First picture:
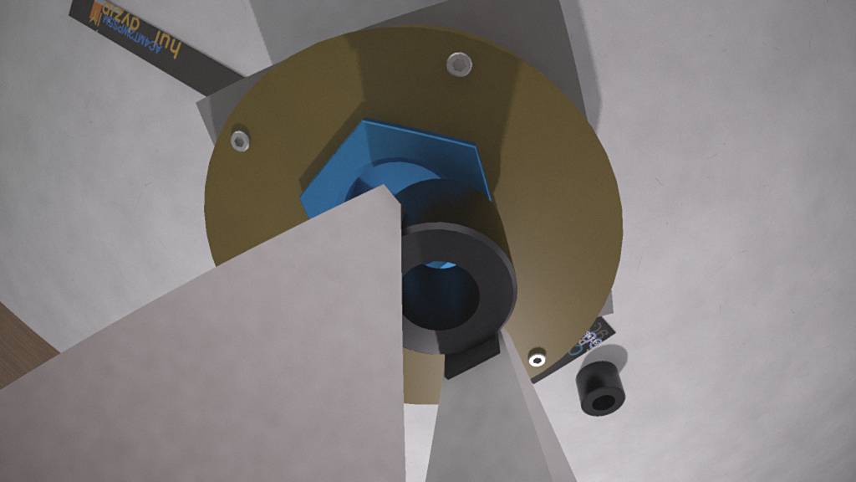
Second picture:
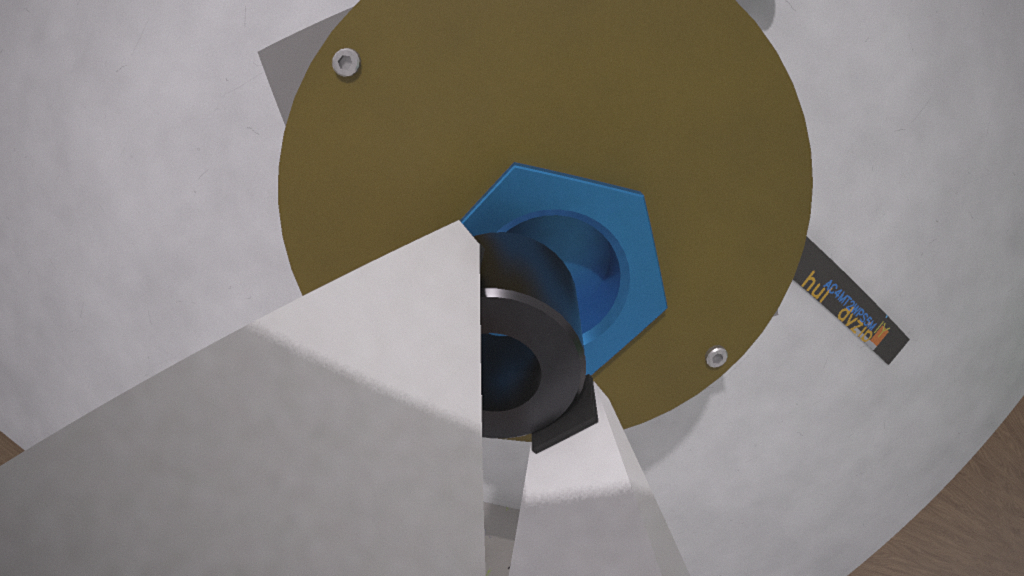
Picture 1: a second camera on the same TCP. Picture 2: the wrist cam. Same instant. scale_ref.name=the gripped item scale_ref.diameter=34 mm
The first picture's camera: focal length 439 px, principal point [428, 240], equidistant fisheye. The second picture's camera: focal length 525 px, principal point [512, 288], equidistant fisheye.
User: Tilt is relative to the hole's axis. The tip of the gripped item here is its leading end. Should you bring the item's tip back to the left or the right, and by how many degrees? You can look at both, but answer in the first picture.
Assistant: The right, 2°
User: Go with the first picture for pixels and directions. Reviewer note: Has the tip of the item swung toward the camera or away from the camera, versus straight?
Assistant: The tip has swung 3° away from the camera.
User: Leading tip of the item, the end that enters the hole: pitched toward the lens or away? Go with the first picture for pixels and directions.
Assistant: Away
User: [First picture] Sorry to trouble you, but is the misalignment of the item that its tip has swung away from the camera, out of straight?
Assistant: Yes
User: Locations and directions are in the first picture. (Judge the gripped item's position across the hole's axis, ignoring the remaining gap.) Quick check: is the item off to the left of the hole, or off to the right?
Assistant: It's off to the right.
